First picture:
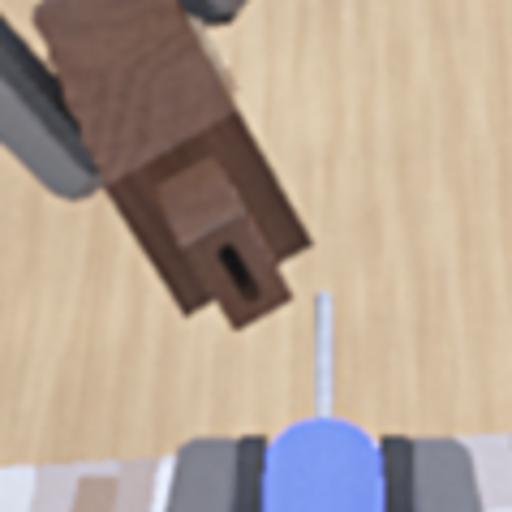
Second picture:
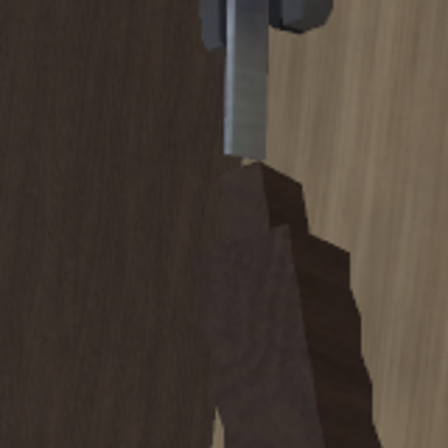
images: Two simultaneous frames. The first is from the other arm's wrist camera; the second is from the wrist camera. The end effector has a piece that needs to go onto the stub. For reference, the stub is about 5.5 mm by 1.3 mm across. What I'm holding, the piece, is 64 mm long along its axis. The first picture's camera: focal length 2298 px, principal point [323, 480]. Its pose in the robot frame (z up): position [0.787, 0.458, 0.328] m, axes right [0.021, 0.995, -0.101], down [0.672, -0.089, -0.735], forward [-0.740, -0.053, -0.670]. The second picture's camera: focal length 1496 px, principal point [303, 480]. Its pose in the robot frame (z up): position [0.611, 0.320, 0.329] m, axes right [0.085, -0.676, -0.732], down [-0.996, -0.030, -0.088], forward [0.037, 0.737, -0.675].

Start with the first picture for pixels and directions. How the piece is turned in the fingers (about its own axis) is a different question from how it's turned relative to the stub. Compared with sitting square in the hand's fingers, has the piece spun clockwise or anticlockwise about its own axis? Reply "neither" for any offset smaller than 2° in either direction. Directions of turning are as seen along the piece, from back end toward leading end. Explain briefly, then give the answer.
Across its leading end, its midline runs from [208, 291] to [270, 255]
Square in the fingers, that would run from [219, 301] to [259, 245]
So it's rolled about 29° anticlockwise
=> anticlockwise
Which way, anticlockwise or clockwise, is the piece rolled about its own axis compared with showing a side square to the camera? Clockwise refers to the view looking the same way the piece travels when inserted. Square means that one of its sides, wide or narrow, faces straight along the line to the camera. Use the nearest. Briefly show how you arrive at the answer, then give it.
Across its leading end, its midline runs from [208, 291] to [270, 255]
Square to the camera, that would run from [207, 289] to [271, 257]
So it's rolled about 4° clockwise
=> clockwise
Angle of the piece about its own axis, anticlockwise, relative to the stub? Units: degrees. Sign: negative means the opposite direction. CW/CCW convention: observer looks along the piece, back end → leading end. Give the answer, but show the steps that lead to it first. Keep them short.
Across its leading end, its midline runs from [208, 291] to [270, 255]
Matched to the stub, that would run from [204, 278] to [274, 268]
So it's rolled about 25° clockwise
=> -25
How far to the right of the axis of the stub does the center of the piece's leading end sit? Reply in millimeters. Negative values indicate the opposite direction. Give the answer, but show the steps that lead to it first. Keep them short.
Leading end at [239, 273], stub at [323, 322]
Gap along the axis ≈ 3.4 mm
Pushed straight on, it lands at [237, 298]
Its miss has a component of 86.4 px to the left
Scale that way ≈ 13.65 px/mm
Offset = 86.4 / 13.65 = 6.3 mm
=> -6.3
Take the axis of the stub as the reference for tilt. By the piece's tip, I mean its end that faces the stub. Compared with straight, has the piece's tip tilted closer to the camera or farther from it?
Closer to the camera.
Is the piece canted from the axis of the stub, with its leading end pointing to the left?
no
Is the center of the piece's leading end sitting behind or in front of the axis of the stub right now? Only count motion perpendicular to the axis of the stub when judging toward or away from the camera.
in front
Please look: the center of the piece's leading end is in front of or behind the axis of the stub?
in front
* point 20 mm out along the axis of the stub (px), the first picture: [323, 186]
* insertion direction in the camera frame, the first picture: [0.00, 0.60, -0.80]
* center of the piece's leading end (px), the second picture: [260, 178]
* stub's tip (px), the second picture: [245, 156]
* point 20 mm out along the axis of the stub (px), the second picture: [240, 334]
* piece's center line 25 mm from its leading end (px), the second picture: [295, 399]
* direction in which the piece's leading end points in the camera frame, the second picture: [-0.15, -0.97, 0.18]
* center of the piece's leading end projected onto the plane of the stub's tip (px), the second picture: [261, 146]
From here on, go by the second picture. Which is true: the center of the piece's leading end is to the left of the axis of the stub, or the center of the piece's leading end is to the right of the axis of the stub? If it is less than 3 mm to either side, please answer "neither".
neither
